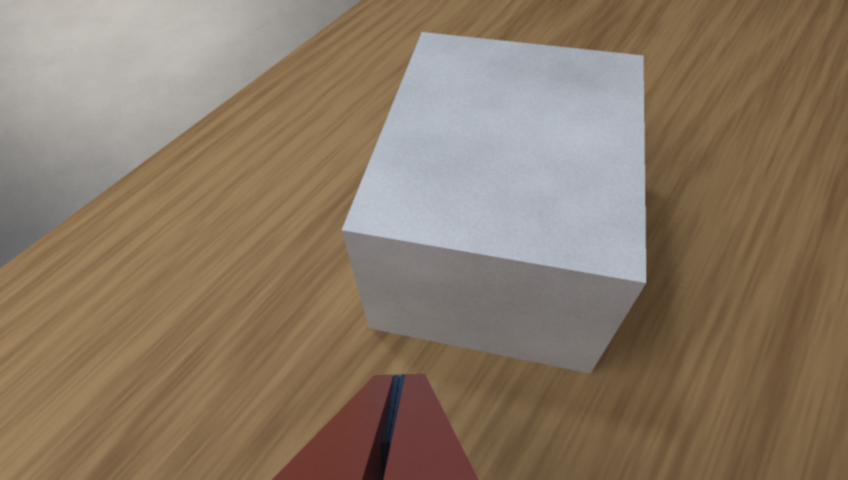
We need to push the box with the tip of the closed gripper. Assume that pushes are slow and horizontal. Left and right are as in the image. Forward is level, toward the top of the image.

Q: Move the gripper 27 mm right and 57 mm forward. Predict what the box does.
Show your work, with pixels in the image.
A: The push goes from [400, 390] to [485, 218].
In the image, it goes mostly up.
The center of mass is at [502, 195]. Projected to the push's height, it's at [504, 183].
The push's line passes through the center of mass.
Pushing up, through the center of mass, slides it with almost no turn.
Answer: It slides along with almost no turn.

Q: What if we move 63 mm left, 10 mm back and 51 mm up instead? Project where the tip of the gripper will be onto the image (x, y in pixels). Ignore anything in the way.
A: [23, 352]

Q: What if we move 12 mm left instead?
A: [356, 391]

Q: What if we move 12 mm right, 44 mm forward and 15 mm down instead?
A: [443, 277]
